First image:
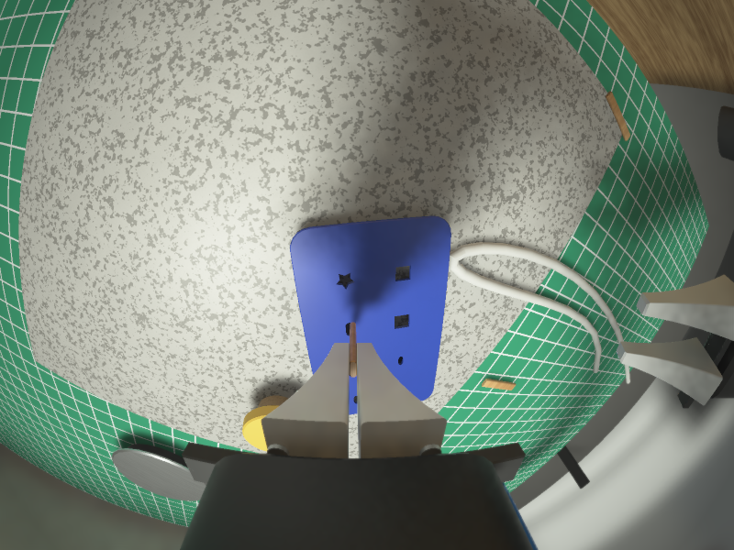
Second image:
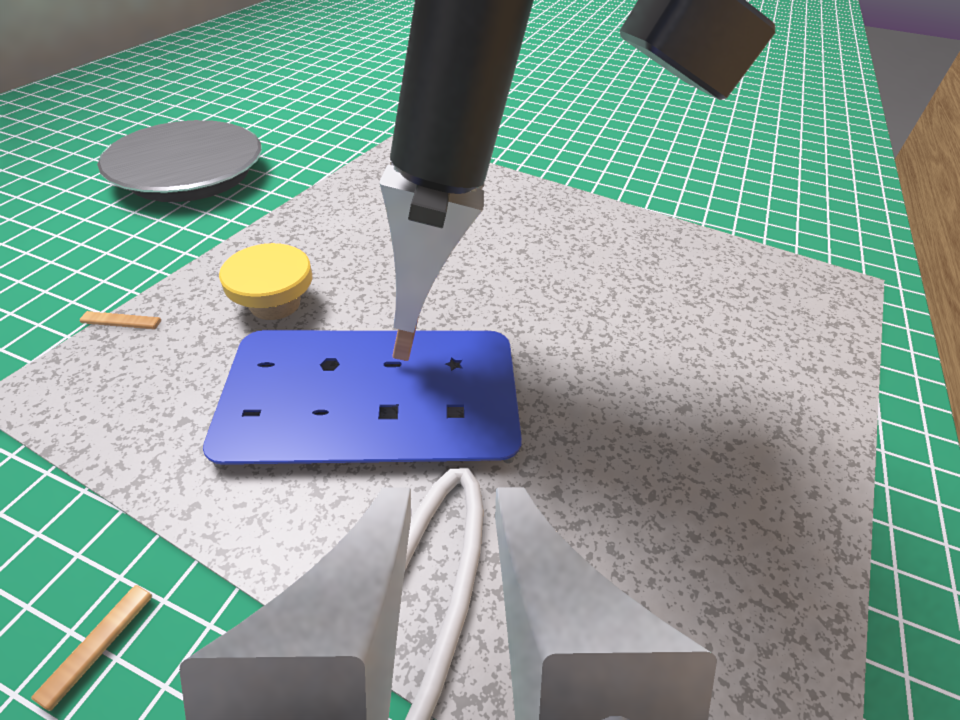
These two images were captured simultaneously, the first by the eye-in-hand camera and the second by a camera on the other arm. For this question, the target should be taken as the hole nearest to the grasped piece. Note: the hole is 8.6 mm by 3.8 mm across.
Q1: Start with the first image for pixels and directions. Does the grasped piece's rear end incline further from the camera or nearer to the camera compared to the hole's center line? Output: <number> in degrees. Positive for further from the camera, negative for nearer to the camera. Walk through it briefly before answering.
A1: If it were straight, the grasped piece would be seen about 38° from end-on
It's seen about 25° from end-on
Its rear end leans 38 - 25 = 13° nearer to the camera, so its tip points further from the camera
So: -13

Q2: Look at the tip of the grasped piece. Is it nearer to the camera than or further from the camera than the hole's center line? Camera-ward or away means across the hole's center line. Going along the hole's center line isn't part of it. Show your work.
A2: The first image: tip at (352, 328), hole at (349, 329)
The second image: tip at (400, 358), hole at (392, 364)
Let g be the gap along the axis, d the offset away from the first image's camera, and s the offset to the right in the first image
s ≈ 1.8 mm
In the first image it looks 0.1 mm out along the axis: 0.61 g + 0.79 d - 0.01 s = 0.1
In the second image it looks 3.9 mm across the axis (right is positive): -1.0 d - 0.01 s = 3.9
Solving: g = 5.3 mm, d = -3.9 mm
So: nearer

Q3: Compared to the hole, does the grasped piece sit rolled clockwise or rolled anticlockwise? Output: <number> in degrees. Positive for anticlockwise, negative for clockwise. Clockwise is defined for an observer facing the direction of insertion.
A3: -5

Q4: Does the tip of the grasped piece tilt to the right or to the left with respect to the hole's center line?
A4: right

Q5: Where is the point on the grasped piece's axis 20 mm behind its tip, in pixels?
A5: (352, 347)

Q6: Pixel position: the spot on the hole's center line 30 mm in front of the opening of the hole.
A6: (358, 369)

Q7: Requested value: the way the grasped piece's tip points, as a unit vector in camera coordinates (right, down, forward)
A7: [-0.04, -0.25, 0.97]

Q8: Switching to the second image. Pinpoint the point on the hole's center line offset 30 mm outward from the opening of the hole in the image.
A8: (387, 316)

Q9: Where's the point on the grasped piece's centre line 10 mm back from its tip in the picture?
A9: (404, 341)

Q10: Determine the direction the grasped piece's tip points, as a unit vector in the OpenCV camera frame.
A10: [-0.25, 0.77, 0.59]

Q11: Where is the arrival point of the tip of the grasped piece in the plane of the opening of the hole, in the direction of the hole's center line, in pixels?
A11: (401, 366)

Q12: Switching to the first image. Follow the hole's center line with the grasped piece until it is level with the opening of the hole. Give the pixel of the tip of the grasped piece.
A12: (351, 322)

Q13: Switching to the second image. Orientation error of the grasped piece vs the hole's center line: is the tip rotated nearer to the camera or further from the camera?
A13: nearer

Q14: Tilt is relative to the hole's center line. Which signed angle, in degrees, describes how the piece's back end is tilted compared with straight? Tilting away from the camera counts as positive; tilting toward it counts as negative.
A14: +6°
